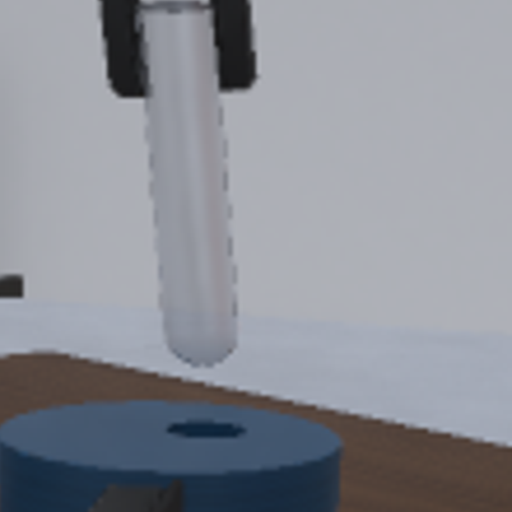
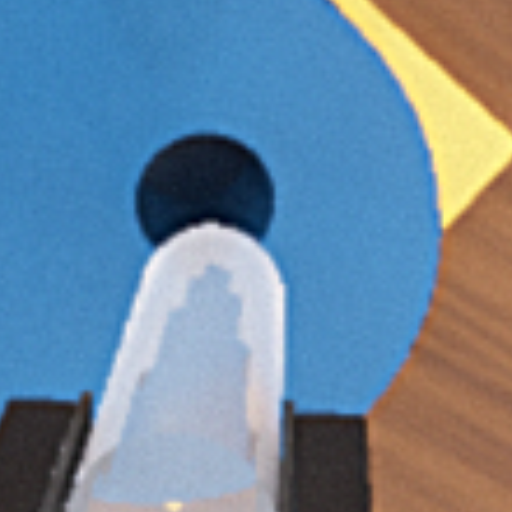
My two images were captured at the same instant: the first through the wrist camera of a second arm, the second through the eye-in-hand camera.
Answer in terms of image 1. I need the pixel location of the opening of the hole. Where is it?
(206, 429)
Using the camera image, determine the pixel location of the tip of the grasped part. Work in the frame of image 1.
(204, 365)
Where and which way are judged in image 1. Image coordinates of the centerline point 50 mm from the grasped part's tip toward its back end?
(183, 97)
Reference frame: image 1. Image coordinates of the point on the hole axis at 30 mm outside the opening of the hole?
(210, 278)
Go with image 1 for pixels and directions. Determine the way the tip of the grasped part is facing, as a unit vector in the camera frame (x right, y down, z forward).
[0.04, 0.98, 0.19]
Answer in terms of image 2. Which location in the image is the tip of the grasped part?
(214, 279)
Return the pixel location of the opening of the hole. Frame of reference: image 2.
(205, 202)
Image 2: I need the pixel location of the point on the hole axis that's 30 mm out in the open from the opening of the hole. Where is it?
(225, 286)
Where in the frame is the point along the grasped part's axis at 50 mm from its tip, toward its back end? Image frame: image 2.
(186, 446)
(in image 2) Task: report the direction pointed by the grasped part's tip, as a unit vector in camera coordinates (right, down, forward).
[0.03, -0.34, 0.94]
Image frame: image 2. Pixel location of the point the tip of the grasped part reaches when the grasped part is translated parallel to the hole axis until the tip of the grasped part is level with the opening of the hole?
(206, 241)
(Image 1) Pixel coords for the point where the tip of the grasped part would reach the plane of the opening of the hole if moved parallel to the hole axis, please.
(202, 434)
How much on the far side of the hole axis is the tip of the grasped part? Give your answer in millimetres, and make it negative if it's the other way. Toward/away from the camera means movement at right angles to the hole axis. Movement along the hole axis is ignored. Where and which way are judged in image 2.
+5
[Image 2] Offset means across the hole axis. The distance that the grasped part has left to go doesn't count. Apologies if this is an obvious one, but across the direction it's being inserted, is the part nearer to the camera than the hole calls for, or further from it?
further
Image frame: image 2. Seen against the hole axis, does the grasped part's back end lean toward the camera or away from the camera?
toward
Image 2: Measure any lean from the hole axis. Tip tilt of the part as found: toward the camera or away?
As found, the tip is tilted 5° away from the camera.
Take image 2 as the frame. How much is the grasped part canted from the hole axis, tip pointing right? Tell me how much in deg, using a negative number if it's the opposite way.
+6
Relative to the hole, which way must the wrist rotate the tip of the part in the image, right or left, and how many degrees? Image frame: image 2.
Left, 6 degrees
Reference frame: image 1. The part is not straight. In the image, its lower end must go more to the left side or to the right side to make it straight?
left
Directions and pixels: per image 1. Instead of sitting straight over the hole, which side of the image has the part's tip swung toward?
Right
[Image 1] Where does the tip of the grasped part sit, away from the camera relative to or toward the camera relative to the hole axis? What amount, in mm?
toward, 5 mm
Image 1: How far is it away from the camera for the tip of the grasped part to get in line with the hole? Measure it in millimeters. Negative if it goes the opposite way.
+5
